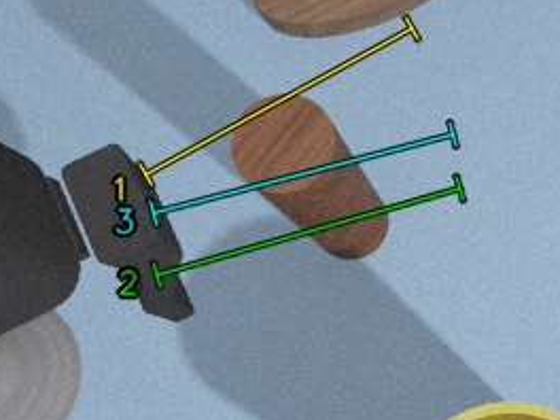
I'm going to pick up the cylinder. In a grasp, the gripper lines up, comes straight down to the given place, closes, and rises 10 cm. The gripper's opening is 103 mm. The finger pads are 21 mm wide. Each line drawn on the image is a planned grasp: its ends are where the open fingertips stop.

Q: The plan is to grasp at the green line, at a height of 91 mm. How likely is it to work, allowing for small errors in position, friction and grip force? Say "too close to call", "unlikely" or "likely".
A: unlikely
